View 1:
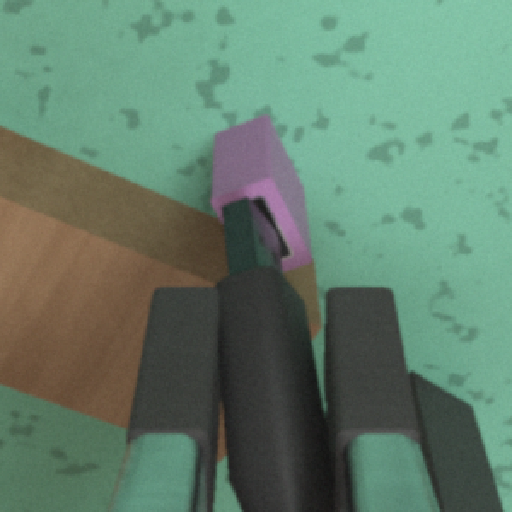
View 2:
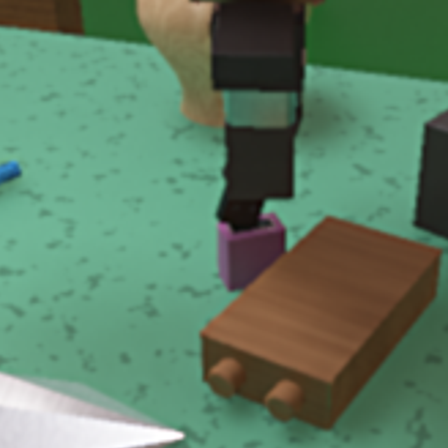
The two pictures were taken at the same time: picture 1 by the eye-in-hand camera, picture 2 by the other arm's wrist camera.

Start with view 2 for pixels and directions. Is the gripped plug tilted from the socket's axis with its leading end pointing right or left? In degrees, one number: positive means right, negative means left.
-18
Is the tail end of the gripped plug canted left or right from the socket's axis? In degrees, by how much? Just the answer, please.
right, 18°
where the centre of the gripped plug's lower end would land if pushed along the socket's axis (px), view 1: (249, 209)
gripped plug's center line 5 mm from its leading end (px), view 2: (241, 206)
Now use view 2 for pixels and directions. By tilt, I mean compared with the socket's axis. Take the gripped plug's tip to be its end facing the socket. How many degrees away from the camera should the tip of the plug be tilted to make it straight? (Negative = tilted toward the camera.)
5°
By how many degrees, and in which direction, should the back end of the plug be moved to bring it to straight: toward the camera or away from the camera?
5°, toward the camera
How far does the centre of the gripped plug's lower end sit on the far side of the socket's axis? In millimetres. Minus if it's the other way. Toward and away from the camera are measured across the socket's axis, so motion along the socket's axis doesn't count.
-1.8
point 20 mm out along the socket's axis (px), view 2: (251, 162)
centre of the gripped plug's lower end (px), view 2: (235, 222)
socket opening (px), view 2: (251, 225)
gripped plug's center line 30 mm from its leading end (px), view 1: (277, 432)
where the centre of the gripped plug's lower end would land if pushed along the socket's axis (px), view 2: (235, 229)
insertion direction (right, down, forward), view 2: [-0.02, 0.80, 0.60]
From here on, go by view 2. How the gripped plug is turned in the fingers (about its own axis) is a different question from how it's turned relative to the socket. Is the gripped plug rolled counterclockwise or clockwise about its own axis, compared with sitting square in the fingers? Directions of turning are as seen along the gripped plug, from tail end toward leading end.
counterclockwise
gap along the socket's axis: 2.3 mm
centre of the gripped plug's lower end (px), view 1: (249, 219)
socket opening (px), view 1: (262, 231)
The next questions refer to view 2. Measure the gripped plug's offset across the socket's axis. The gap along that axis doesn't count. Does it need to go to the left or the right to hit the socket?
right
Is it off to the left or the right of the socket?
left
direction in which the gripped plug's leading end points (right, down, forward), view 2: [-0.32, 0.82, 0.48]
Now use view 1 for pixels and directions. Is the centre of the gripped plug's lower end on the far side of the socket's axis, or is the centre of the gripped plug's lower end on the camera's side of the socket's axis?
camera's side
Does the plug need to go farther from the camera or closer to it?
Farther from the camera, by 4.3 mm.
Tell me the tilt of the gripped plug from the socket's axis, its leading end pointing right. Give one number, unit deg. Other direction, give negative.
-6
